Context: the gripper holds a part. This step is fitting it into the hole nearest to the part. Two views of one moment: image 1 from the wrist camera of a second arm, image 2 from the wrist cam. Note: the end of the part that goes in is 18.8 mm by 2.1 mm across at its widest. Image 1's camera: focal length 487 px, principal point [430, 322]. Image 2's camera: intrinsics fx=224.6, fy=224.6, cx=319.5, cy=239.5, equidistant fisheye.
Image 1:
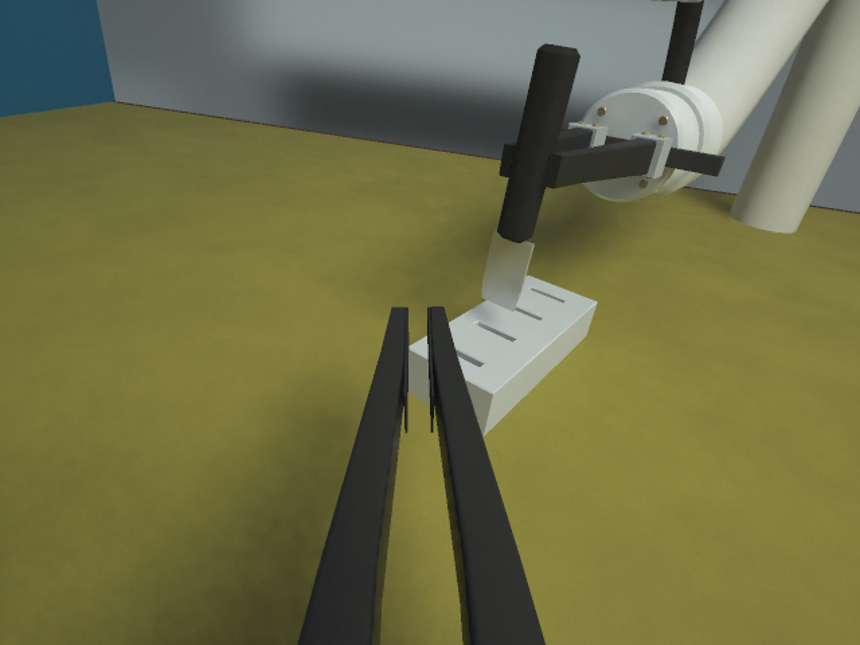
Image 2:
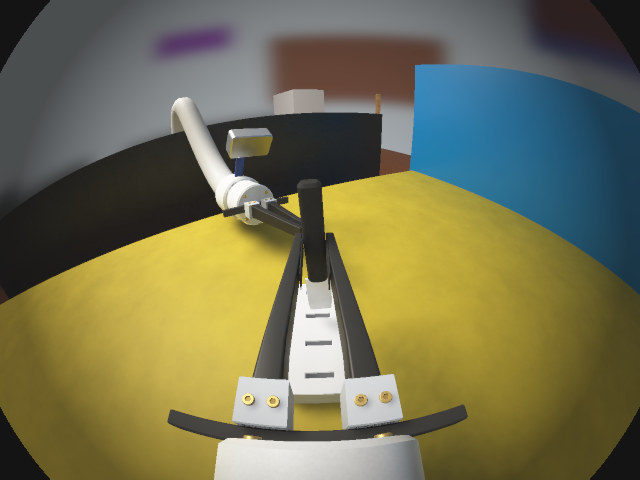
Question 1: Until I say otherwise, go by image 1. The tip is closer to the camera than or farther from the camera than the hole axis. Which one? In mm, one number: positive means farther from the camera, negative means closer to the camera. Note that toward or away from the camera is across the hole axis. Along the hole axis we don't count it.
3

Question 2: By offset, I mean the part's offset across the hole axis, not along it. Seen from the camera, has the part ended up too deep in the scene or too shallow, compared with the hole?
Too deep

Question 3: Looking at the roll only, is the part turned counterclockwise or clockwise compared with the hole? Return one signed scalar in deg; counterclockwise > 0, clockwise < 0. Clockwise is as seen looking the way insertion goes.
2

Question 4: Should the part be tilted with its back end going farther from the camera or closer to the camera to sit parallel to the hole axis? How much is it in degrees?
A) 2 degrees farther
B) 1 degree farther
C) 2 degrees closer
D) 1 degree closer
A

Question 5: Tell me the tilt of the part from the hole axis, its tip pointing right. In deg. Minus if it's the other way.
-1

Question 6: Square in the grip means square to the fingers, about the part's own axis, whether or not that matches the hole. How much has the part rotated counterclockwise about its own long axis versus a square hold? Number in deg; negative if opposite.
2
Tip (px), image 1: [497, 304]
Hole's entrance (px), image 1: [494, 330]
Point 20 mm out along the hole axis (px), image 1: [503, 292]
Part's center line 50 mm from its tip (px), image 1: [522, 200]
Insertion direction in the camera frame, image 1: [-0.12, 0.86, 0.50]
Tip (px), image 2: [320, 308]
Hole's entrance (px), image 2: [318, 315]
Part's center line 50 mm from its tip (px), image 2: [316, 259]
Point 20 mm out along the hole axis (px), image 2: [317, 300]
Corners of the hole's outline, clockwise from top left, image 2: [306, 314], [329, 313], [330, 316], [306, 317]
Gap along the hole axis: 12 mm
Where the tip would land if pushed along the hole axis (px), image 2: [321, 317]
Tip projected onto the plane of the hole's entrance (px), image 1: [492, 326]

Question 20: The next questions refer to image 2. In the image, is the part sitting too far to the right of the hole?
Yes
